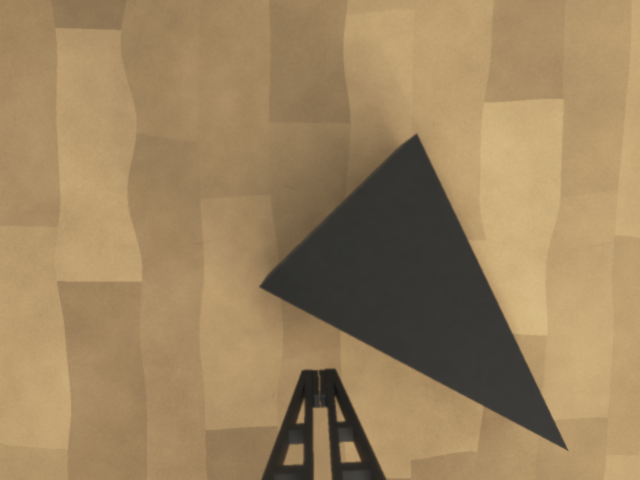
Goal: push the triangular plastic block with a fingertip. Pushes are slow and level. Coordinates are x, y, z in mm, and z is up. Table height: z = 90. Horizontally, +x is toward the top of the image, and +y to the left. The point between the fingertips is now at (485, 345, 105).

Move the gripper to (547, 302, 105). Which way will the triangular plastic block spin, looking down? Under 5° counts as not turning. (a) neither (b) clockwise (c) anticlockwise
b
